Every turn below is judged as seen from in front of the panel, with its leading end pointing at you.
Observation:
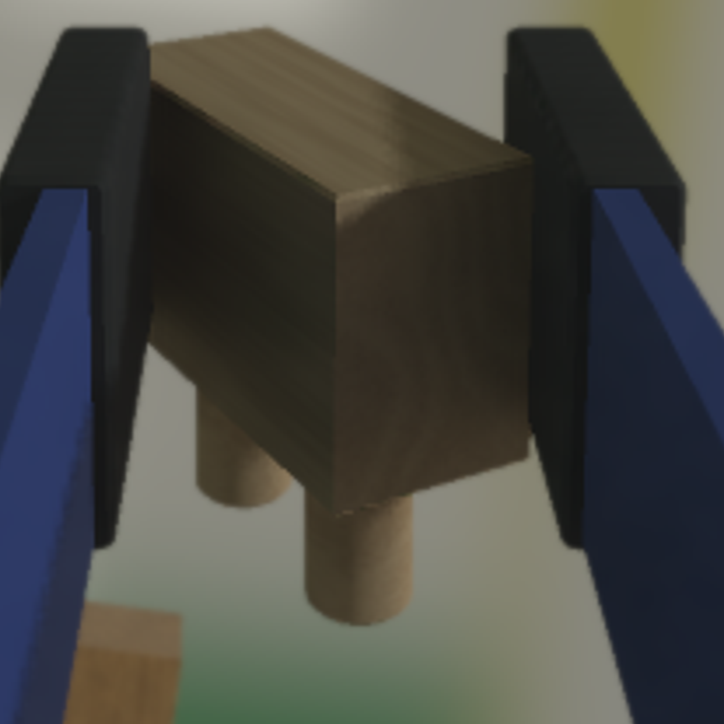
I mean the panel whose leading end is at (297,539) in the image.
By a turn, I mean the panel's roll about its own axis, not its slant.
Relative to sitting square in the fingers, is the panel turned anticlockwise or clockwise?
clockwise
